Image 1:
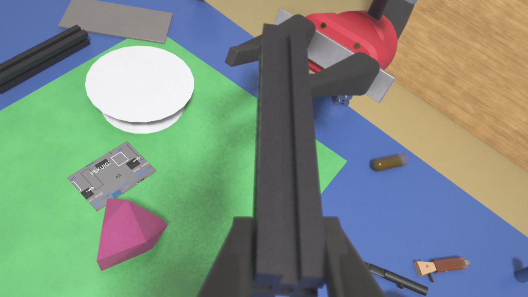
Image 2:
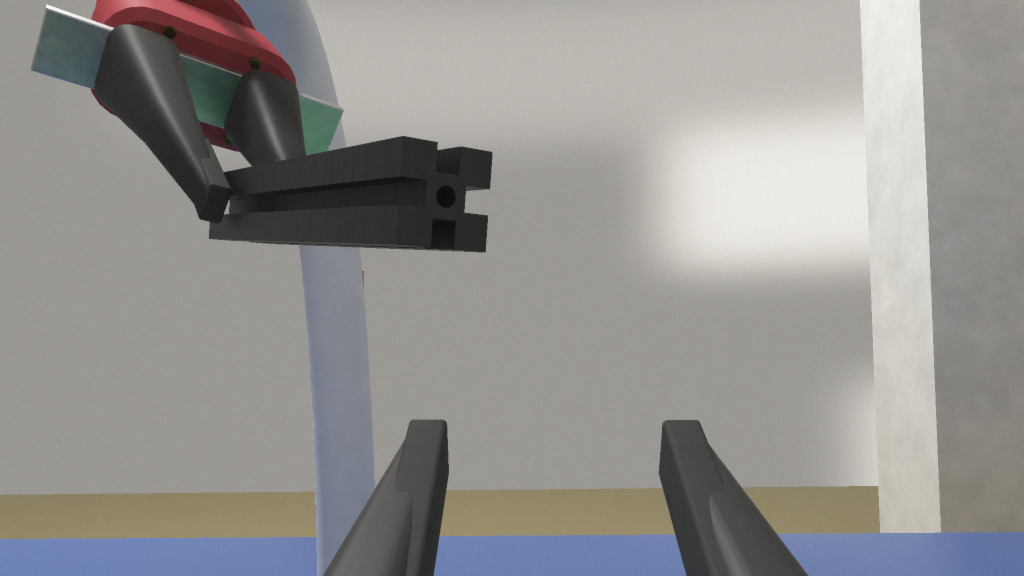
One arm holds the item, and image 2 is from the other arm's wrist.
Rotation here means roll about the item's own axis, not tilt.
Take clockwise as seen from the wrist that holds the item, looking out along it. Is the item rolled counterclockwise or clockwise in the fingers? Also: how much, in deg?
8° clockwise
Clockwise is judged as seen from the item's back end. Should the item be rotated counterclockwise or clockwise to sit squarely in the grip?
counterclockwise
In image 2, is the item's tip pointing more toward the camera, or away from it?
toward
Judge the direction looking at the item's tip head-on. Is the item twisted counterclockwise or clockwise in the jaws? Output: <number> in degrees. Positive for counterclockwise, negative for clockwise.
8
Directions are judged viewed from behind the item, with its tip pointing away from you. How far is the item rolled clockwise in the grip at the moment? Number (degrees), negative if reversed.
8
